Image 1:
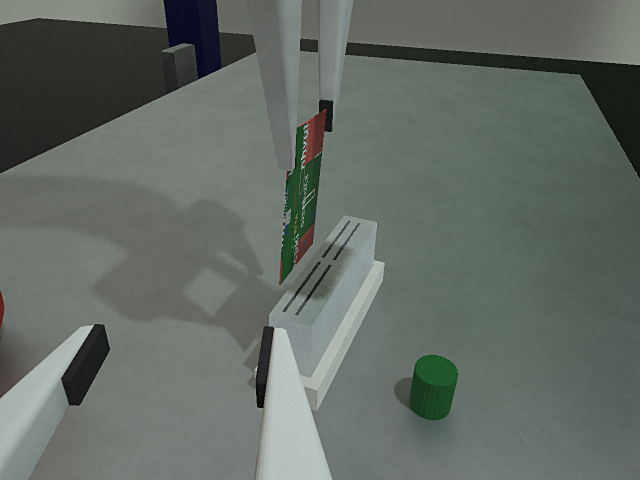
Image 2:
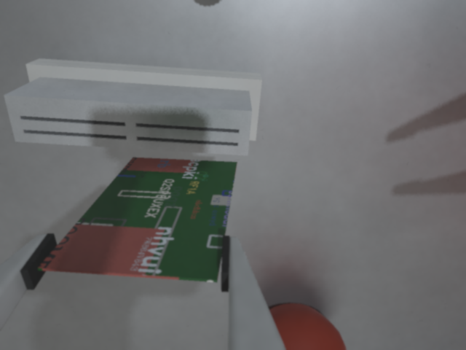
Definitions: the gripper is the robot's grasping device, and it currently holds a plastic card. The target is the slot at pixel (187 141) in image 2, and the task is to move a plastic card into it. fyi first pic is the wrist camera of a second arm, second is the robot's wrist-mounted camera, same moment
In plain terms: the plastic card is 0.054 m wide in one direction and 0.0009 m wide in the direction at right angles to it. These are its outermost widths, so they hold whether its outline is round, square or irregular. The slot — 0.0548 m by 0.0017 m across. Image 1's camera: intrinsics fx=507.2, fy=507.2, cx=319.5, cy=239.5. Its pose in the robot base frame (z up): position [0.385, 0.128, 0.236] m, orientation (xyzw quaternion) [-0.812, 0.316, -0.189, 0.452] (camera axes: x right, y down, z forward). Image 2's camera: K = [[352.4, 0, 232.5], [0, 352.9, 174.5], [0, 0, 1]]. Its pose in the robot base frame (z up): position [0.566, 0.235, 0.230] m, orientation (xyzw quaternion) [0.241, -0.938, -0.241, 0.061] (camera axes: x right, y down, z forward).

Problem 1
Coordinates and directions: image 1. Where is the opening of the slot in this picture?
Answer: (302, 284)

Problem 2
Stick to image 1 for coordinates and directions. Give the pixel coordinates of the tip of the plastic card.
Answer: (297, 262)

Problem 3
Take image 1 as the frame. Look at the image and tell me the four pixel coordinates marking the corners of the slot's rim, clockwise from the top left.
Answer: (318, 261), (320, 262), (285, 311), (282, 310)

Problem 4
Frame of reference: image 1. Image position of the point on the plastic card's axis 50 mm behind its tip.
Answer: (304, 184)

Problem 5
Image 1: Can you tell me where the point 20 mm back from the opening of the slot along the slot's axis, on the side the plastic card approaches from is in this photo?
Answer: (303, 257)

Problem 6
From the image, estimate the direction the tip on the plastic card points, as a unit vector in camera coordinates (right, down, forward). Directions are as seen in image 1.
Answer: [-0.10, 0.88, 0.47]

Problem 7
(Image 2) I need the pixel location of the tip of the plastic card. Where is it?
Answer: (184, 160)

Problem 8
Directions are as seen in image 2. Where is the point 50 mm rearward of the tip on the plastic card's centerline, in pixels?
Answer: (158, 211)

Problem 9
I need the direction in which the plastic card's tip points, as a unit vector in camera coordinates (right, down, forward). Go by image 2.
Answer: [0.08, -0.43, 0.90]

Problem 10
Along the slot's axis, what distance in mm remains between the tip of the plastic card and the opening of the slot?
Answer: 15 mm

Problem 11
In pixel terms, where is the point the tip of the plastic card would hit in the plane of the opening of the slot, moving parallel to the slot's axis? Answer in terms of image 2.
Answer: (188, 147)

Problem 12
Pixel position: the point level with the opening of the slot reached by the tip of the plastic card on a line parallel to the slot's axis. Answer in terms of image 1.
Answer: (297, 283)

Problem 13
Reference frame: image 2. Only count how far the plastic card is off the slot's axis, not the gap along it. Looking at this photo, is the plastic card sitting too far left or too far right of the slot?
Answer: It's sitting too far right.

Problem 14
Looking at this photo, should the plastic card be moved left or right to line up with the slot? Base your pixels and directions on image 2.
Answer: It should be moved left.

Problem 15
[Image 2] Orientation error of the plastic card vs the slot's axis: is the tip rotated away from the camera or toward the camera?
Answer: Away

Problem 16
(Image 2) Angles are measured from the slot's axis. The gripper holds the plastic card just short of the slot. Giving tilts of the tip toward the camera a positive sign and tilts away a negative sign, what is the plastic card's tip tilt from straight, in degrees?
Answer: -1.6°

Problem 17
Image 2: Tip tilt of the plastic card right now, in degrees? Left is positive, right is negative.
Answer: -5.1°

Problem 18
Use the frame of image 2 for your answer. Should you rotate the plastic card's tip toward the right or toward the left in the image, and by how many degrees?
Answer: Toward the left, 5.1°

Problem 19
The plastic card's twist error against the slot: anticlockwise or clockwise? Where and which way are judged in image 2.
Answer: The twist error is anticlockwise.

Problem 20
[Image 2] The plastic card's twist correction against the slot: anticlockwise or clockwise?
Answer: The twist correction is clockwise.

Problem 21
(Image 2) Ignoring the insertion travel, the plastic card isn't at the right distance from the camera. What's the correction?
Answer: Bring it closer to the camera.

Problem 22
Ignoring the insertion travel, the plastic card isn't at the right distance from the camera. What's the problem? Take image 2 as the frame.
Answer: It's too far from the camera.

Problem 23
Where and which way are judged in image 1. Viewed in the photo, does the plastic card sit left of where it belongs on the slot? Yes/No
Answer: Yes

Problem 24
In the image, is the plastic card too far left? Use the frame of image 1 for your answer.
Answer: Yes
